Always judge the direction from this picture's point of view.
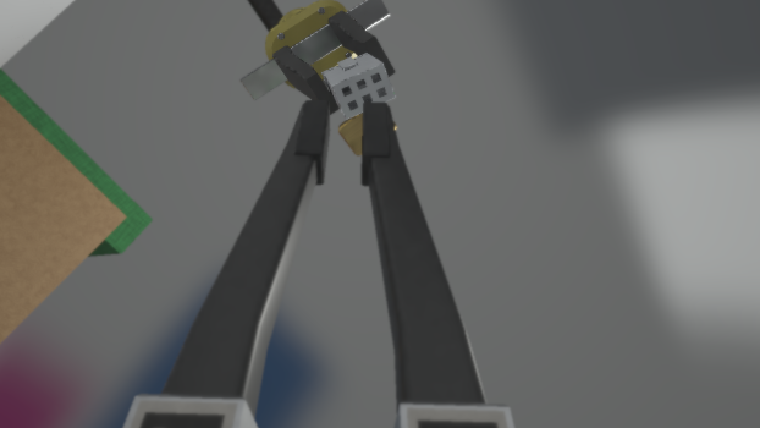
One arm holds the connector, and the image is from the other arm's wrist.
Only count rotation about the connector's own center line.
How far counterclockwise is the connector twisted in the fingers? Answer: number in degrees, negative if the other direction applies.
-9
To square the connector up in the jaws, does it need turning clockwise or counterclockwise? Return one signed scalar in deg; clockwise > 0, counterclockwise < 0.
-9
